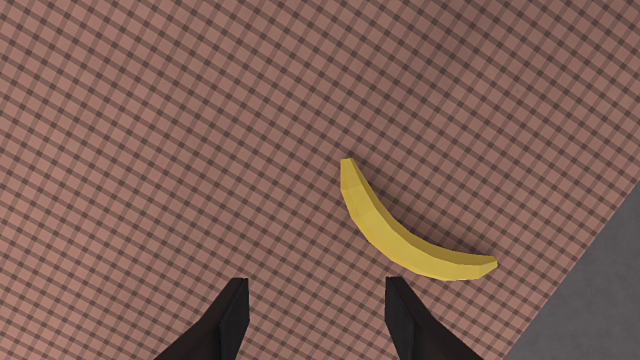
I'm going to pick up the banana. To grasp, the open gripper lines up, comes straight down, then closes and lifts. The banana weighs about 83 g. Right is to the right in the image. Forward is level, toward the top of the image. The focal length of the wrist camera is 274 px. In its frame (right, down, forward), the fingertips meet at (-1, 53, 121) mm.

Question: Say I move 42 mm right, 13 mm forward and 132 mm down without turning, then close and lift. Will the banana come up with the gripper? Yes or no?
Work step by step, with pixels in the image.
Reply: Open fingertips: (329, 205) and (395, 205)
Their height above the table: 8 mm
Way in: clear.
The fingers overlap it by 19 mm from their tips.
Width at the pads: 45 mm
Once gripped, the pads press on it head-on.
Weight: about 83 g
Center of mass: (406, 238), 47 mm horizontally from the middle of where it's gripped
The pads can hold that.
Answer: Yes
